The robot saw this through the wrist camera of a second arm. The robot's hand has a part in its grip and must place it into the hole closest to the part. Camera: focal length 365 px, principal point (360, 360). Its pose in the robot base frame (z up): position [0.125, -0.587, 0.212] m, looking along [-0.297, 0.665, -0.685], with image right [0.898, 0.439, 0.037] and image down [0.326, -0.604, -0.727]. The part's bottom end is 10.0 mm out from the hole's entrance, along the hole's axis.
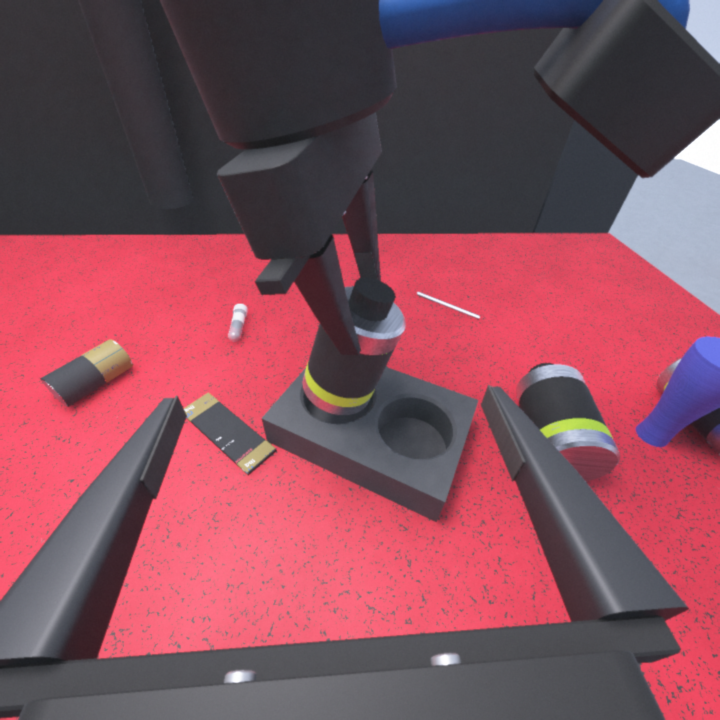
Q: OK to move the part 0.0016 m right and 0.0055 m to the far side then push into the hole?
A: Not yet. Swing the part's back end 15.5° left, pivoting on its bottom. Then make that move, and guide it straight in.
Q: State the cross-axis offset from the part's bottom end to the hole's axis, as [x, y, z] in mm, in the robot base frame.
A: [-1.3, 5.6, 0.0]
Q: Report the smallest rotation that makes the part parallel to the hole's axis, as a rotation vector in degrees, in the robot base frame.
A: [8, -13, 0]
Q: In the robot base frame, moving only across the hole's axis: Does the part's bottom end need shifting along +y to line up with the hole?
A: yes
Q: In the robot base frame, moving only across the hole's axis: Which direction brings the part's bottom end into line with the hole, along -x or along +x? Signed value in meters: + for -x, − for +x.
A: +0.0013
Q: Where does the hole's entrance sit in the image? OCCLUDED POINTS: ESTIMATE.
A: (338, 393)
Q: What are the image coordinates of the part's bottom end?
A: (336, 389)
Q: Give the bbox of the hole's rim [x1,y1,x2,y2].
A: [303, 368, 373, 421]
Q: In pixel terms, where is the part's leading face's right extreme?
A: (365, 394)
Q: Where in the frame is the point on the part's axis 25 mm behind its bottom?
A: (346, 362)
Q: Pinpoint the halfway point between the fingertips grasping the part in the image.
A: (363, 321)
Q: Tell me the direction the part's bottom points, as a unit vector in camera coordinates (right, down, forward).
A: [-0.30, 0.71, 0.64]
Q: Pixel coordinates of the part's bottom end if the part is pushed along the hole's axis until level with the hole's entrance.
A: (336, 399)
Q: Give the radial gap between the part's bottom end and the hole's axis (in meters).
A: 0.0057
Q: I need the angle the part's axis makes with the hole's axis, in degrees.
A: 15.5
